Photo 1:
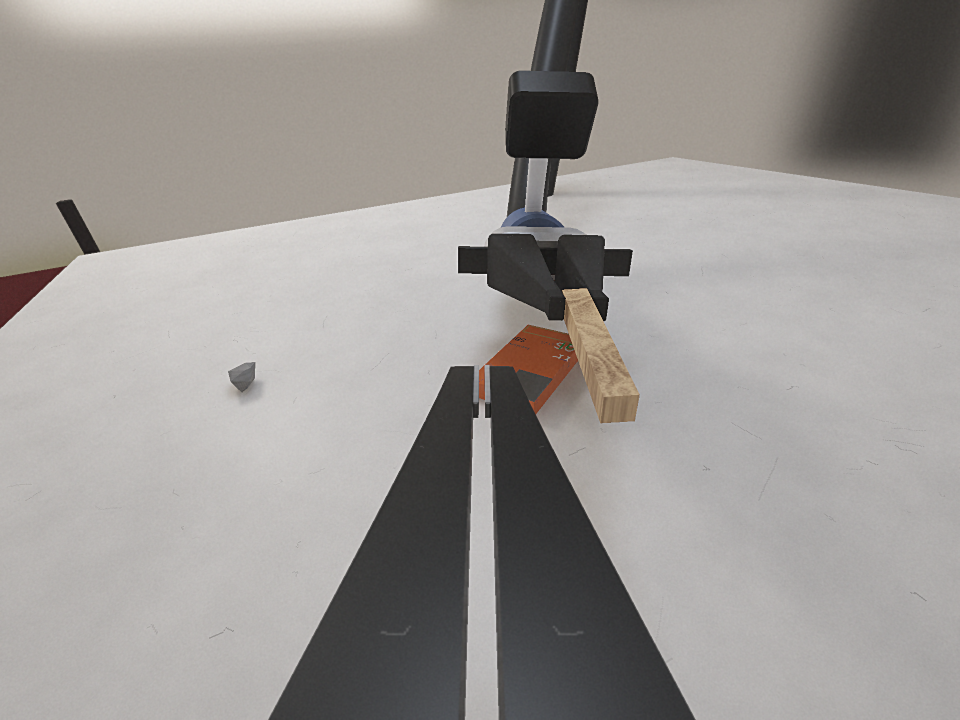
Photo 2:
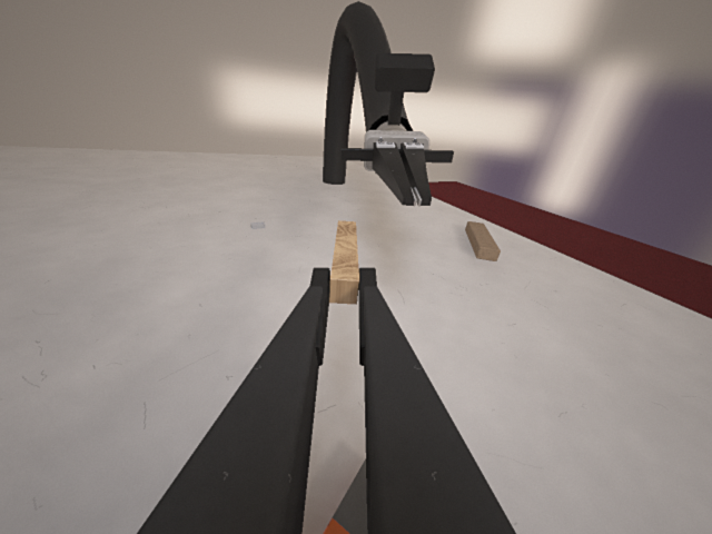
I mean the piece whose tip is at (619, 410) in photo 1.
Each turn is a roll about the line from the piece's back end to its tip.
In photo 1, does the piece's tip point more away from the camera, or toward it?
toward

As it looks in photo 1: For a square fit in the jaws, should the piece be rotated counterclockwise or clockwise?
clockwise
